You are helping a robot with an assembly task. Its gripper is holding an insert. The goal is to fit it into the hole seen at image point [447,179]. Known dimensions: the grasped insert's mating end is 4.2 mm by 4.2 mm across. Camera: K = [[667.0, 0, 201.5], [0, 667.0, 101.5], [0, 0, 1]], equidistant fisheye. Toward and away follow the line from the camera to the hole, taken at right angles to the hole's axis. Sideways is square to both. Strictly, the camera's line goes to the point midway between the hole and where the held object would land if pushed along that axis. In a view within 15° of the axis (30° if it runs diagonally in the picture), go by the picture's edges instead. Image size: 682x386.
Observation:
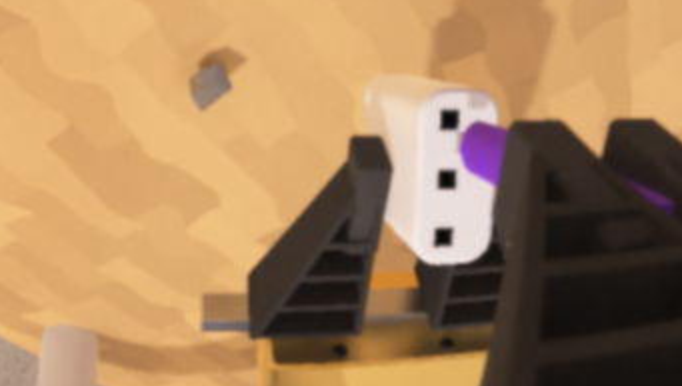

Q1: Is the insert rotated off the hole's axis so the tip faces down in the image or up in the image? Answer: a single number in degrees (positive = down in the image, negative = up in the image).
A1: 0.0

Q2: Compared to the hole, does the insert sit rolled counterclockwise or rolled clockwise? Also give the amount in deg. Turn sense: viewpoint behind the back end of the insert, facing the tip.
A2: Unclear from this view: somewhere between 22.0° clockwise and 6.0° counterclockwise. A closer look or another angle would help.

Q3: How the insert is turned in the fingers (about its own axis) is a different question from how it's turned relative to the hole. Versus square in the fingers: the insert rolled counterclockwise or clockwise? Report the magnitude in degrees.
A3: Can't tell exactly from this view: probably between 6.0° clockwise and 22.0° counterclockwise. I'd look again from closer, or from another side.

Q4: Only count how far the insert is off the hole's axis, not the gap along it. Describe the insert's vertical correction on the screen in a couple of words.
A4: Move it down

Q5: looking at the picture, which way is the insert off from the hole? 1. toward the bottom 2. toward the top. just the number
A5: 2
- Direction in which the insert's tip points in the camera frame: [0.02, -0.09, 1.00]
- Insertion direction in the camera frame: [0.02, -0.09, 1.00]
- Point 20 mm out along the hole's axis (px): (480, 200)
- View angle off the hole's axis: 23.1°
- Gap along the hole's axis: 7 mm
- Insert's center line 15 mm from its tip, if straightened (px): (491, 153)
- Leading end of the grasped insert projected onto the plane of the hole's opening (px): (453, 137)
